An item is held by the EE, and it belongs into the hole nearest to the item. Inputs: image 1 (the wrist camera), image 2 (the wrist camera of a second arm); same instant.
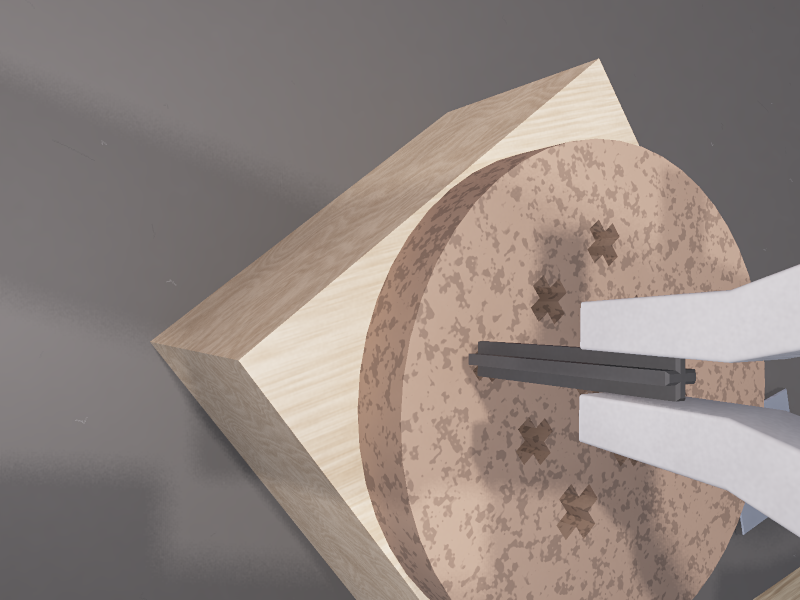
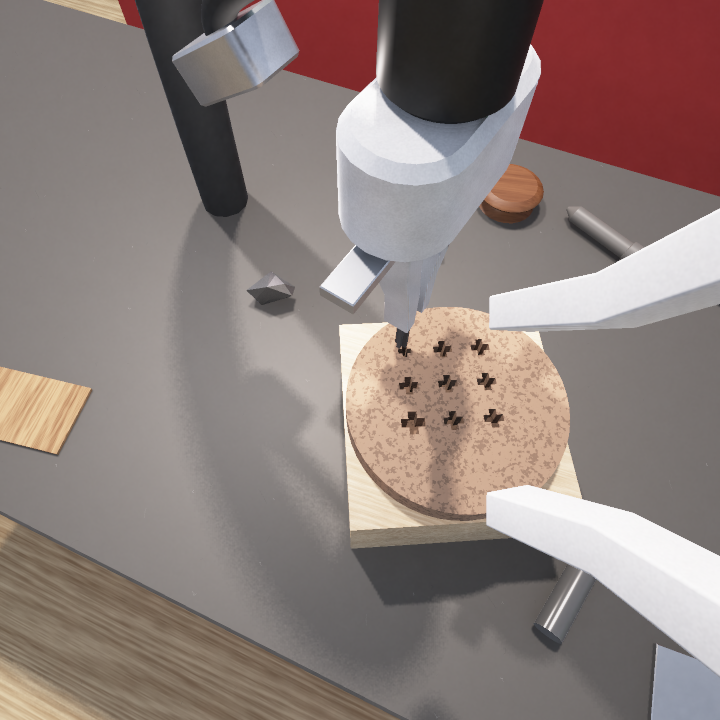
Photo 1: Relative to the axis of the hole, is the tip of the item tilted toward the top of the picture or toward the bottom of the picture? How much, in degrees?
1 degree down

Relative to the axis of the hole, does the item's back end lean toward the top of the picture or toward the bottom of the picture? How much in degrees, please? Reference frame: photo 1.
1 degree up
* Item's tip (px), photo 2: [400, 344]

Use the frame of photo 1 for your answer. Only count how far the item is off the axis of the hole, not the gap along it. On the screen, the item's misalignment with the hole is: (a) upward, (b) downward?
(a) upward

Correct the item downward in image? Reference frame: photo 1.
Yes
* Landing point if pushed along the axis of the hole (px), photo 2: [400, 346]
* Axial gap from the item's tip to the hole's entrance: 2.4 mm
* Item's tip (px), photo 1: [480, 358]
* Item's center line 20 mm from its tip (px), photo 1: [547, 364]
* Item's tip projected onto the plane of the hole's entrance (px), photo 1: [473, 357]
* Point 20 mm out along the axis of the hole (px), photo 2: [407, 334]
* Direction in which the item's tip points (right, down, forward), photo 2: [-0.01, 0.47, 0.88]
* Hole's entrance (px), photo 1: [487, 363]

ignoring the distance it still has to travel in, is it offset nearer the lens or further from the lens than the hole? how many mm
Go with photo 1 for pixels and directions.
nearer the lens, 4.1 mm
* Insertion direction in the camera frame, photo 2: [-0.01, 0.46, 0.89]
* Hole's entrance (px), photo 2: [404, 351]
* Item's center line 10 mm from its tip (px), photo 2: [402, 335]

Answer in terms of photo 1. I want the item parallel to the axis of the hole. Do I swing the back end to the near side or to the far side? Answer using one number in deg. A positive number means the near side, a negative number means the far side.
-1

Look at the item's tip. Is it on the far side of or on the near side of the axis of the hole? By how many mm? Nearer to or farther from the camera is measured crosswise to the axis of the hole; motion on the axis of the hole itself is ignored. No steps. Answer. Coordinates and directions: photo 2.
2.9 mm to the far side

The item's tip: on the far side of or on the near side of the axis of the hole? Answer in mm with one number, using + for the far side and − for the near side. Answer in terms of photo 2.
2.9
